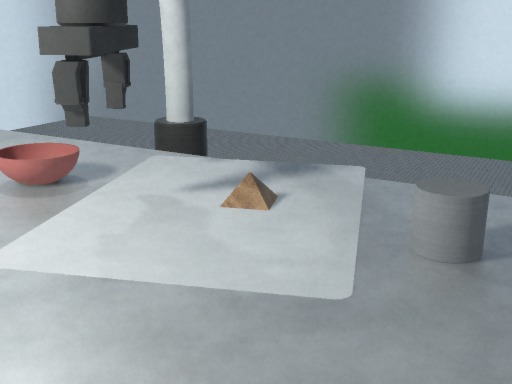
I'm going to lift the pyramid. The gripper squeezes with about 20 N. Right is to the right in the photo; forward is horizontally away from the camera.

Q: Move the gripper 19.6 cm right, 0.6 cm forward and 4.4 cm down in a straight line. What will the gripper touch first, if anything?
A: Nothing
